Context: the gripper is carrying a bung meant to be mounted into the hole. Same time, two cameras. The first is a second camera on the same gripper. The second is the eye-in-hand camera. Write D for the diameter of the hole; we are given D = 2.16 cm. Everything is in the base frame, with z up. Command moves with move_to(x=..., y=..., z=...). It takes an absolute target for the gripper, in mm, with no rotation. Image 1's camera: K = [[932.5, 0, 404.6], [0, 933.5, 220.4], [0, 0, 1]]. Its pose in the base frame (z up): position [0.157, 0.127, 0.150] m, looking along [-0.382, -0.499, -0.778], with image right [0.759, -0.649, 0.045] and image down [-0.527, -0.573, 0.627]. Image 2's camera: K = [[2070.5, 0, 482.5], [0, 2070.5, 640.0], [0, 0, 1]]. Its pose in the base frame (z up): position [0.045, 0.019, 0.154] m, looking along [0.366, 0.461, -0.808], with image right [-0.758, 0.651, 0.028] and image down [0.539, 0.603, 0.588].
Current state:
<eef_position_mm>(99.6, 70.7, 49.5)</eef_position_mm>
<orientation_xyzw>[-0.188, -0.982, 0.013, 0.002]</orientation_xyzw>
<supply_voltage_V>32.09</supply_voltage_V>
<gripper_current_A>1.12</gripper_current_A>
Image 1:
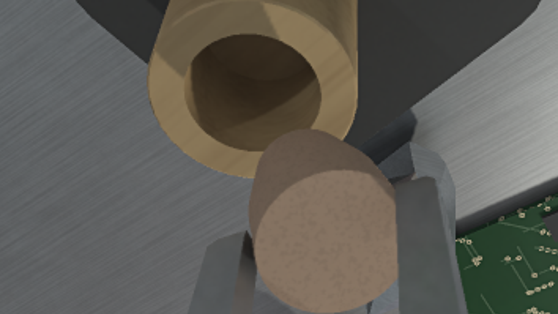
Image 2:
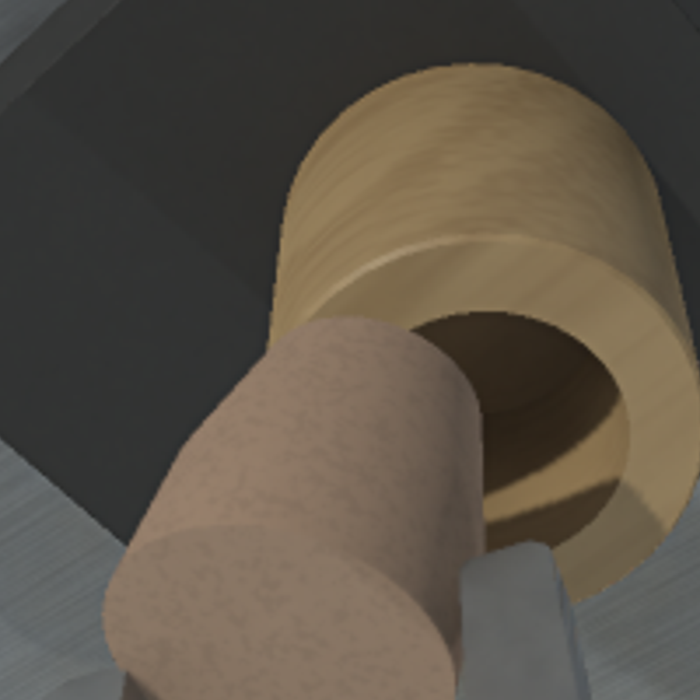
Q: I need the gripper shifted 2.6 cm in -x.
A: move_to(x=73.6, y=70.7, z=49.5)
